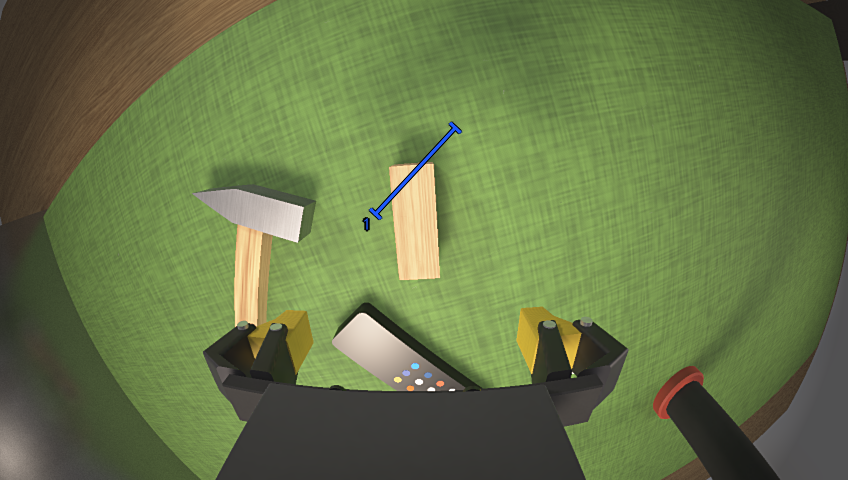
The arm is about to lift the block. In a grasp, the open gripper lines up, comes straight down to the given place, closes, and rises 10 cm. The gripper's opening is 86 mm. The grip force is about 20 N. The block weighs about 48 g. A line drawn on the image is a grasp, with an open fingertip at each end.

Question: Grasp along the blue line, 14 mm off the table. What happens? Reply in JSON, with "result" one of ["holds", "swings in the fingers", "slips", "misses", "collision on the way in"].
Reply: {"result": "slips"}
